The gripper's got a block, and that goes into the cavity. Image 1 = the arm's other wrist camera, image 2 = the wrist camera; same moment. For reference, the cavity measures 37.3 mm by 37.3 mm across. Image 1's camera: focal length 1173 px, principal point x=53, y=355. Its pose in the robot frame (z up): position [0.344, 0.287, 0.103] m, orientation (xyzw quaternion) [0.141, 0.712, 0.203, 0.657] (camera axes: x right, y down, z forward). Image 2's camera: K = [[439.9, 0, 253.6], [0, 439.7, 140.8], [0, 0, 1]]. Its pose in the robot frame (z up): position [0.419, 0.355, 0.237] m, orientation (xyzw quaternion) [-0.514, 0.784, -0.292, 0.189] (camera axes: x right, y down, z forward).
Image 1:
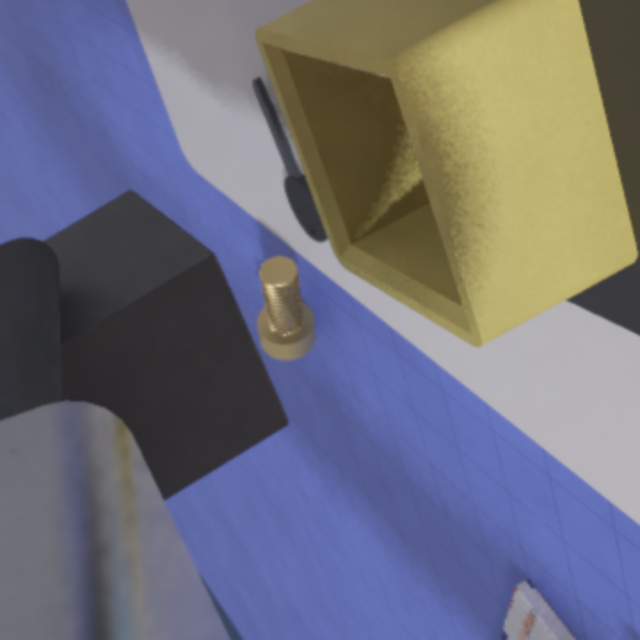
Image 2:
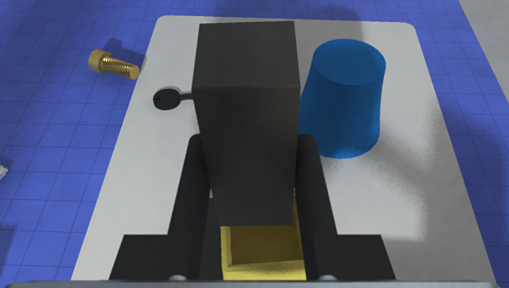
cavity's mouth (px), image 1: x=361, y=180
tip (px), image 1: x=209, y=301
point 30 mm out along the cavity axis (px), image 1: x=190, y=272
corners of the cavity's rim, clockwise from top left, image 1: x=271, y=54, x=386, y=88, x=460, y=319, x=341, y=250
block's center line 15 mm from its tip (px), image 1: x=126, y=351
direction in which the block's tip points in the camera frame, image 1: [0.86, -0.51, 0.06]
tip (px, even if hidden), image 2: x=255, y=195
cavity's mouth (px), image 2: x=266, y=226
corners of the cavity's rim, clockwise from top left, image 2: x=228, y=198, x=297, y=193, x=308, y=257, x=231, y=263
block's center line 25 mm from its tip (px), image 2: x=253, y=163
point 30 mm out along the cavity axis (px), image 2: x=267, y=193
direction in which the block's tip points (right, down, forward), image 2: [0.04, 0.63, 0.77]
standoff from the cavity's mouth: 29.2 mm
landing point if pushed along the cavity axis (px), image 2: x=254, y=227
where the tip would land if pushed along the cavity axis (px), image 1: x=372, y=213
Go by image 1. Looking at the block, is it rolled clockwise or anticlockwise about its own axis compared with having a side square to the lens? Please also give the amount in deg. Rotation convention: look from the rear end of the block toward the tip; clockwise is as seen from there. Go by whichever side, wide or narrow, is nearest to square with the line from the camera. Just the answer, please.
31 deg clockwise
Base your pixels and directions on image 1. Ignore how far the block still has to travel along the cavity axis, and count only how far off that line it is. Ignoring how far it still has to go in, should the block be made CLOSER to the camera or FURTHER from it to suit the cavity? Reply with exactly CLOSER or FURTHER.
CLOSER
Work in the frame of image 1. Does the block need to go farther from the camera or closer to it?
Closer to the camera, by 2.4 mm.
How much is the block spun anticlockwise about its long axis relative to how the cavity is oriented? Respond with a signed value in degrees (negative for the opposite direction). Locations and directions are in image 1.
-4
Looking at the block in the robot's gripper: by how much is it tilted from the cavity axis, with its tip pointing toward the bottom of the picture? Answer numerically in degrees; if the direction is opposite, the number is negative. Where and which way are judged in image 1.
-3
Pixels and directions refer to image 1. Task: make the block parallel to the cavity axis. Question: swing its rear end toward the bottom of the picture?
no
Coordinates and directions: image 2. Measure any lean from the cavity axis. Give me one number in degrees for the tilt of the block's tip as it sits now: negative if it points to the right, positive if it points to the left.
-2°
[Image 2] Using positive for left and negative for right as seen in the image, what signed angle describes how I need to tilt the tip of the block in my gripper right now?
2°
